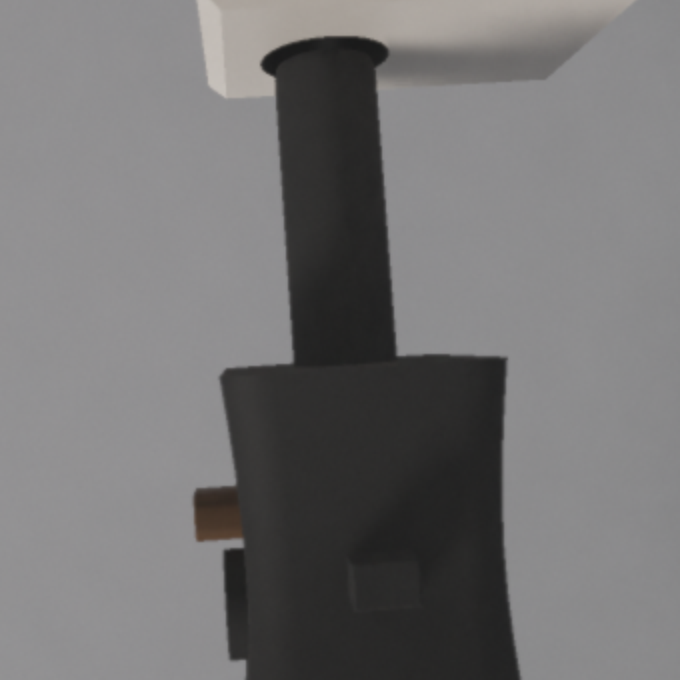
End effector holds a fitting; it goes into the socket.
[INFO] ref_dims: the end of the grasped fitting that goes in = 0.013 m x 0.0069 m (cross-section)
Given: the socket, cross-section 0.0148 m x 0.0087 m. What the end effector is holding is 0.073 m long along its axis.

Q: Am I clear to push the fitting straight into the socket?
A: Not yet. Shift the fitting 0.9 mm nearer to the camera. Then guide it straight in.
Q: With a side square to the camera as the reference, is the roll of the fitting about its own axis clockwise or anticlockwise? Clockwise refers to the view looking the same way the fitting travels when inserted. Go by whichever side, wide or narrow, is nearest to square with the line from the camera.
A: clockwise
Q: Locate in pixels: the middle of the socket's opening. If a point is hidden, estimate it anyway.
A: (324, 60)
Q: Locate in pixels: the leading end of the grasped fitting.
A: (324, 68)
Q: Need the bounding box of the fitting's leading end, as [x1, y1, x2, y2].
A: [276, 48, 372, 85]
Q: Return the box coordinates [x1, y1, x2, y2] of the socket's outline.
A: [260, 35, 388, 81]
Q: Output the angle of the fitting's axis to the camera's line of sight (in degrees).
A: 79°
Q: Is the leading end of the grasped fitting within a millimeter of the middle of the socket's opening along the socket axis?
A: yes
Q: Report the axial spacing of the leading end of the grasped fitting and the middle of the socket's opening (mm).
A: 0.3 mm
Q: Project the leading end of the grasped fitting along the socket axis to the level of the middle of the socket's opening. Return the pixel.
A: (323, 63)
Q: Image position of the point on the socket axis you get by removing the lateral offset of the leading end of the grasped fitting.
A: (324, 65)
